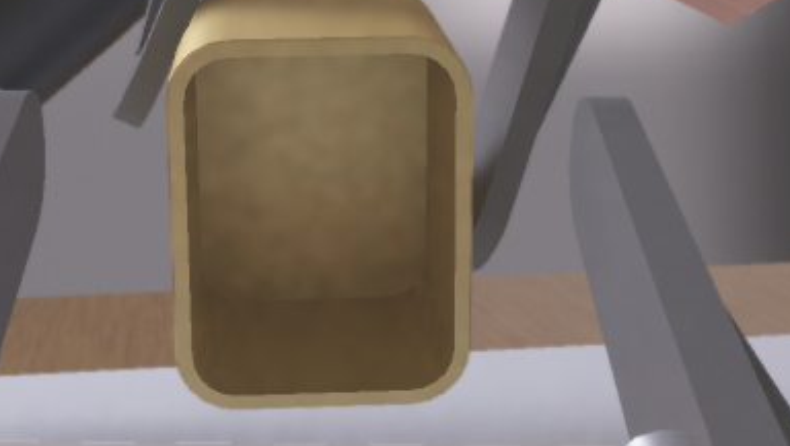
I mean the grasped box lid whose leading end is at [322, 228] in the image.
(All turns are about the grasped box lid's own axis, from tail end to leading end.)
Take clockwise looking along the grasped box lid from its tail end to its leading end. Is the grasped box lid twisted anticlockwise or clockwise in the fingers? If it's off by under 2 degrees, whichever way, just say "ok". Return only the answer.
clockwise

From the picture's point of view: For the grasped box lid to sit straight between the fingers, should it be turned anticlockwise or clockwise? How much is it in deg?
27 degrees clockwise

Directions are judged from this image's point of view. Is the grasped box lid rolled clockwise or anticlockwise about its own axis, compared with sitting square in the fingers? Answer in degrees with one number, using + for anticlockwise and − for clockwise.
27
